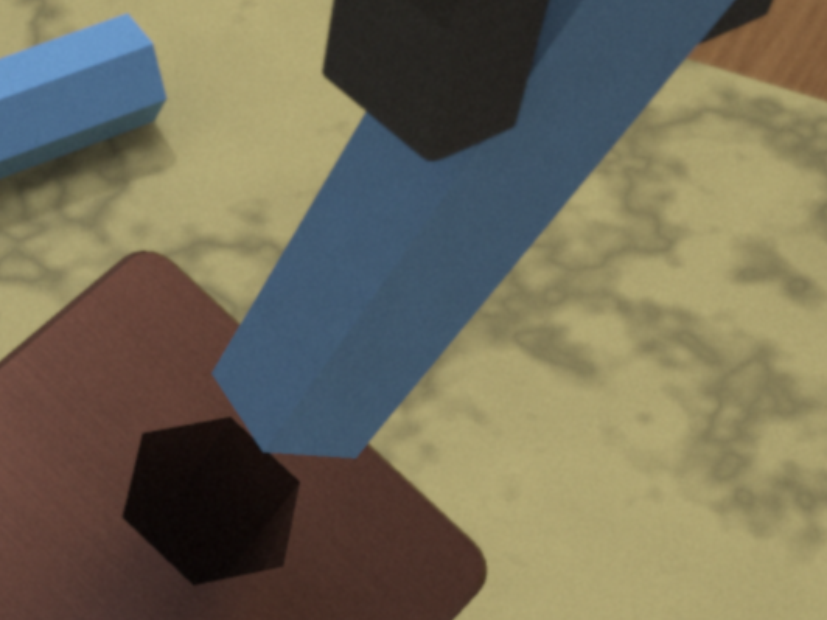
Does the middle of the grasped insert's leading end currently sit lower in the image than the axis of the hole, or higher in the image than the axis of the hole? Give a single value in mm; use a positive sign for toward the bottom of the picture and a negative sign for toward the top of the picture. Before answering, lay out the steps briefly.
Tip at (303, 380), hole at (212, 499)
Gap along the axis ≈ 30.1 mm
Pushed straight in, it lands at (226, 490)
Its miss has a component of 10.3 px toward the top of the picture
Scale that way ≈ 7.16 px/mm
Offset = 10.3 / 7.16 = 1.4 mm
So: -1.4
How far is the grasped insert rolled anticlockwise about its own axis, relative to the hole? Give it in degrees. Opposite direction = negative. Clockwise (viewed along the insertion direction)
-15
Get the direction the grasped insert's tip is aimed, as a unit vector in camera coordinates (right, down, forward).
[-0.21, 0.36, 0.91]
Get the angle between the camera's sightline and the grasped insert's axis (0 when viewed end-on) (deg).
34°
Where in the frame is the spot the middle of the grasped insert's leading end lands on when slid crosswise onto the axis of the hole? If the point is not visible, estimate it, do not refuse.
(287, 390)
